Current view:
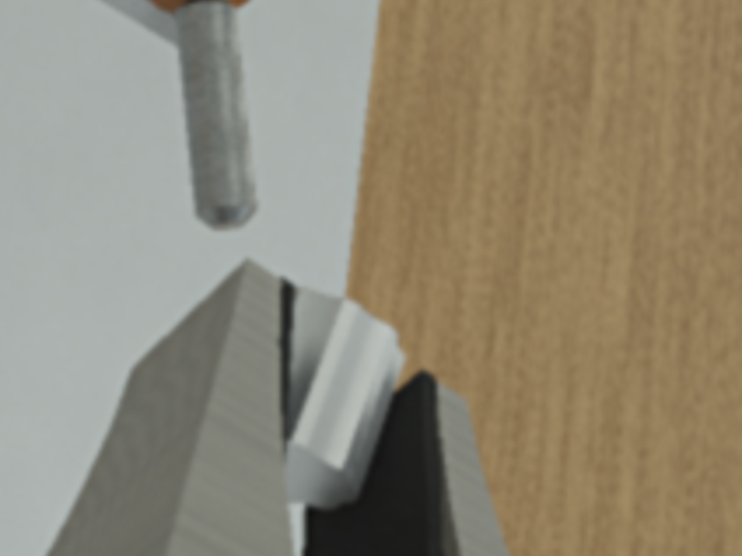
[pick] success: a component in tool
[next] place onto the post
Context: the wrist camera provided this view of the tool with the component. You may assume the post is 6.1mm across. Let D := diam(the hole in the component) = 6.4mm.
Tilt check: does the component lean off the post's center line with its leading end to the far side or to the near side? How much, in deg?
far side, 20°

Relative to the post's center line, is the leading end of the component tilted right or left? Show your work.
Leading end at x=327, y=329
10 mm back along its center line: x=293, y=420
If it were straight, that would be at x=339, y=433
The difference has a component of 44.5 px left
At about 10.66 px/mm, that's 44.5 / 10.66 = 4.2 mm
Its rear end leans asin(4.2 / 10) = 25° that way, so its leading end points right
Answer: right

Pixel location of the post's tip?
x=227, y=226

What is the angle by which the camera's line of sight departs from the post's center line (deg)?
78°

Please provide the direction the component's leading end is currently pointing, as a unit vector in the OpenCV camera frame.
[0.30, -0.83, 0.47]

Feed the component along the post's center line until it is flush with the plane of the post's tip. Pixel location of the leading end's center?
x=314, y=214

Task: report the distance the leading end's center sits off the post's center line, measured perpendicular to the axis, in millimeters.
8.5 mm

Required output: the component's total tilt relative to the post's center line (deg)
31°
